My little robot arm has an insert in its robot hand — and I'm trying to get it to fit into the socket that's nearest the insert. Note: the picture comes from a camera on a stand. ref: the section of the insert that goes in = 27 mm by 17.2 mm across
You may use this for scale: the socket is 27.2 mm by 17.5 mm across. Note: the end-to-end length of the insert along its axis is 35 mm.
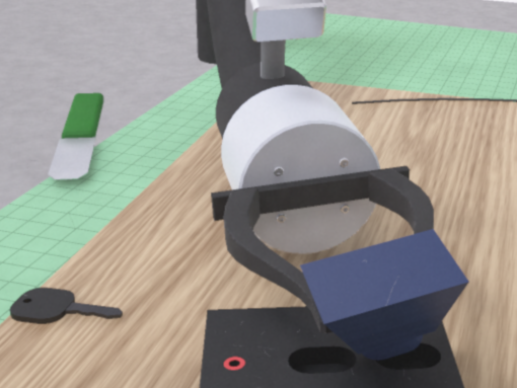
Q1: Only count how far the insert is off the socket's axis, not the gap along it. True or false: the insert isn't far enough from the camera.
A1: False

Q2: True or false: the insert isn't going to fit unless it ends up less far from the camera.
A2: True

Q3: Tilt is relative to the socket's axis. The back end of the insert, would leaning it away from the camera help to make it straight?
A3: Yes

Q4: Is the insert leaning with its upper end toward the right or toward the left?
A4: Its upper end is leaning toward the left.

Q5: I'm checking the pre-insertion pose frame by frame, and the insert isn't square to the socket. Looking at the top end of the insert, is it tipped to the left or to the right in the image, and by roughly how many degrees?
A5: To the left, about 7°

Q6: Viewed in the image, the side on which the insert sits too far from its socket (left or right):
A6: Left

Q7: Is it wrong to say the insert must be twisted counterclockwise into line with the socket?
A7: Yes

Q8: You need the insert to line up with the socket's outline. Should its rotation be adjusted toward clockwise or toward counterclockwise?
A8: It should be adjusted toward clockwise.

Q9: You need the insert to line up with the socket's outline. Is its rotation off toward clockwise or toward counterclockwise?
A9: It's off toward counterclockwise.
